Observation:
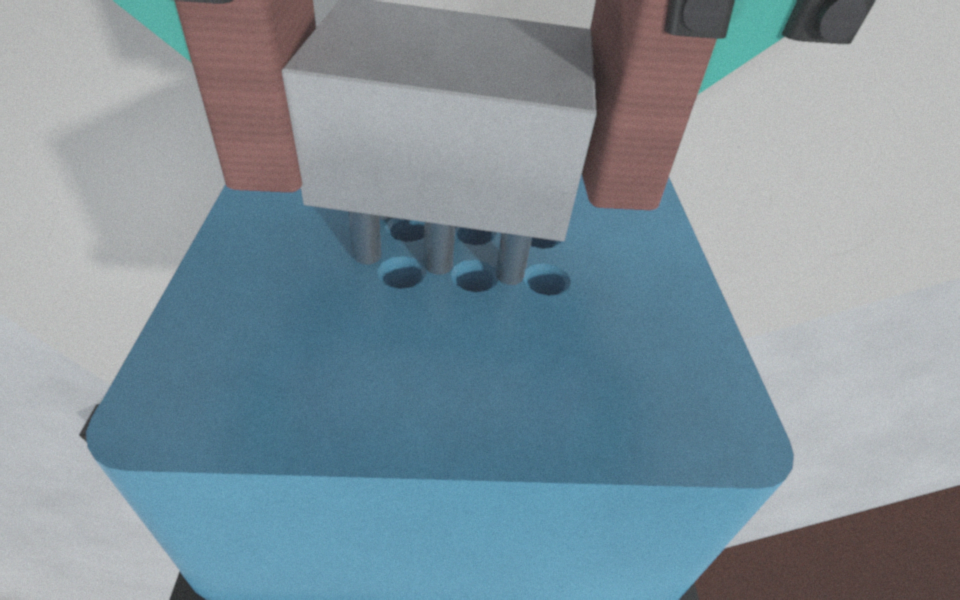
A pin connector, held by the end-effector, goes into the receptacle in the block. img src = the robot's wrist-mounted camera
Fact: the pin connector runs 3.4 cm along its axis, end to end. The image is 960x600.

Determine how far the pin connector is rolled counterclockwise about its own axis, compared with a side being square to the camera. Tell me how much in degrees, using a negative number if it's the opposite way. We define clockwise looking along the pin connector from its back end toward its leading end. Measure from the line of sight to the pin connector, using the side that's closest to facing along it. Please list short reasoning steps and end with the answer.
Across its leading end, its midline runs from (366, 230) to (522, 252)
Square to the camera, that would run from (364, 237) to (522, 245)
So it's rolled about 7° clockwise
=> -7
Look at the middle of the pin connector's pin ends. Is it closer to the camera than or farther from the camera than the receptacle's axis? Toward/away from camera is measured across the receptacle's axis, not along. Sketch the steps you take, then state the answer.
Leading end at (444, 241), receptacle at (474, 252)
Gap along the axis ≈ 0.7 mm
Pushed straight in, it lands at (444, 244)
Its miss has a component of 5.8 px farther from the camera
Scale that way ≈ 3.64 px/mm
Offset = 5.8 / 3.64 = 1.6 mm
=> Farther
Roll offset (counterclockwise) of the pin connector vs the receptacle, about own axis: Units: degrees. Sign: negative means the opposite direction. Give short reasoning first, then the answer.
Across its leading end, its midline runs from (366, 230) to (522, 252)
Matched to the receptacle, that would run from (364, 236) to (522, 246)
So it's rolled about 7° clockwise
=> -7
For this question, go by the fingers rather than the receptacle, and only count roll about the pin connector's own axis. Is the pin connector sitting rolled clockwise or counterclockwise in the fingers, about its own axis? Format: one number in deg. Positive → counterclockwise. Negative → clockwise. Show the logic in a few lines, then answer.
Across its leading end, its midline runs from (366, 230) to (522, 252)
Square in the fingers, that would run from (364, 237) to (522, 245)
So it's rolled about 8° clockwise
=> -8
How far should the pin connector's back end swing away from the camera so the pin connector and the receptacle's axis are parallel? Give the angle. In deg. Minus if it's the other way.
+3
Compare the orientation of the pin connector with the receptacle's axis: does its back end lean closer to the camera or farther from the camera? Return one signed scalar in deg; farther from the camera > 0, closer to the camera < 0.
-3
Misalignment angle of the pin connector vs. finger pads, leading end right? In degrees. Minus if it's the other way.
-1
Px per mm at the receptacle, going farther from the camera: 3.7
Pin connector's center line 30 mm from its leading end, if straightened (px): (450, 69)
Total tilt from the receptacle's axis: 3°
